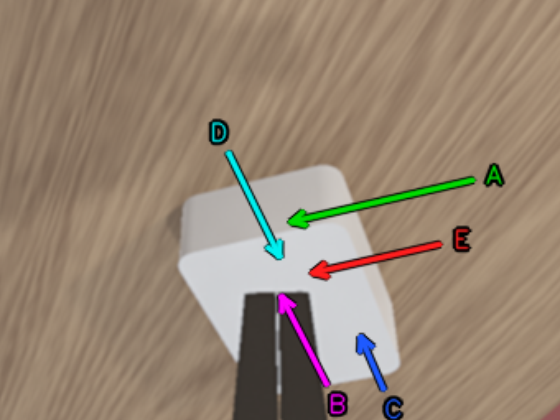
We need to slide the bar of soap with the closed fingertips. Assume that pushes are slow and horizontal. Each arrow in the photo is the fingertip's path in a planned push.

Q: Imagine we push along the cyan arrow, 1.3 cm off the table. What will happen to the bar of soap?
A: It slides along with almost no turn.
